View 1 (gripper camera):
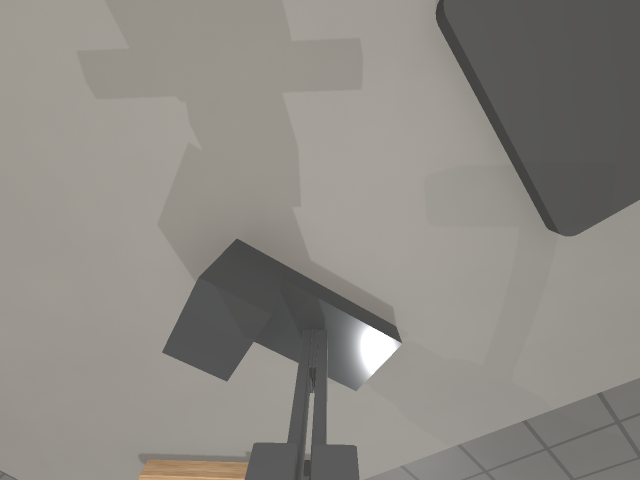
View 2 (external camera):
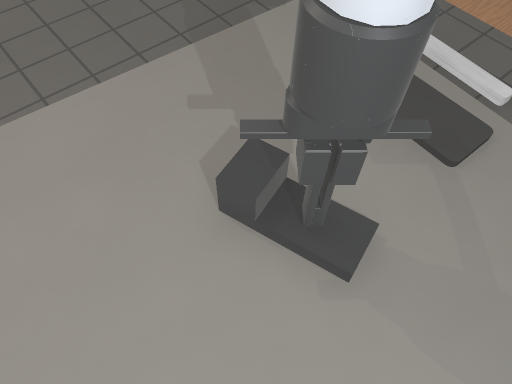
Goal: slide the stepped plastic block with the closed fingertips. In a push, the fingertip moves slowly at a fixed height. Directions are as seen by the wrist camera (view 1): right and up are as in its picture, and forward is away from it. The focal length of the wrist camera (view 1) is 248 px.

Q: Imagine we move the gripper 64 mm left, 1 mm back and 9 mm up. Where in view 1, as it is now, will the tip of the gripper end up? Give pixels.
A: (210, 326)

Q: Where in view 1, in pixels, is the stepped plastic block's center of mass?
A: (276, 317)

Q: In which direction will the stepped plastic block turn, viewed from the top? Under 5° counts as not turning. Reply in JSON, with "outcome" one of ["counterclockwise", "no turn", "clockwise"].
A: {"outcome": "clockwise"}

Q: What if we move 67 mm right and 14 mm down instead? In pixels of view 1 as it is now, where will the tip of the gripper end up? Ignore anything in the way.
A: (425, 364)

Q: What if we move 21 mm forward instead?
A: (316, 328)
